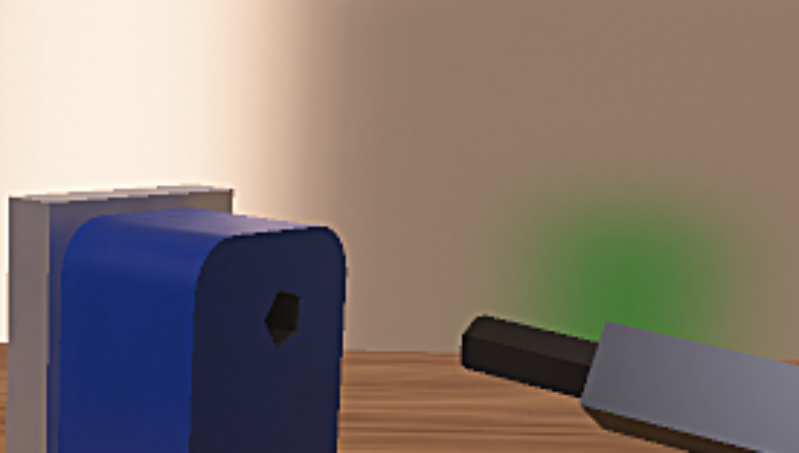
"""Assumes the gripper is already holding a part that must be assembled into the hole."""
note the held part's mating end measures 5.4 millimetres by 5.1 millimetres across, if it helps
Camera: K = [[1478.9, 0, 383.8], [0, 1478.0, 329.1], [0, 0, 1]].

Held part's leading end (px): (469, 342)
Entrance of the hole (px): (283, 317)
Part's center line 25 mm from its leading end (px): (733, 408)
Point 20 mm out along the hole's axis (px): (452, 348)
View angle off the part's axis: 68°
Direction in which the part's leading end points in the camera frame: [-0.88, -0.22, 0.43]
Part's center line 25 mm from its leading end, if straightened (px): (727, 389)
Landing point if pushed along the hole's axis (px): (278, 307)
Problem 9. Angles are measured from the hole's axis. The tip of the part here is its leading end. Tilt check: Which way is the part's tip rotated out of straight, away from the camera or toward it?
The tip is rotated 7° toward the camera.
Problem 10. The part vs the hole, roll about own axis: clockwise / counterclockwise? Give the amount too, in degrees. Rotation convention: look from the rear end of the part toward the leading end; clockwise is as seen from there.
Clockwise, 26°
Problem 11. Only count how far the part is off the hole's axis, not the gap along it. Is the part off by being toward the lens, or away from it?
Toward the lens, 1.2 mm.
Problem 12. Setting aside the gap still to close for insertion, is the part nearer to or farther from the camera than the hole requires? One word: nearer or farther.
nearer
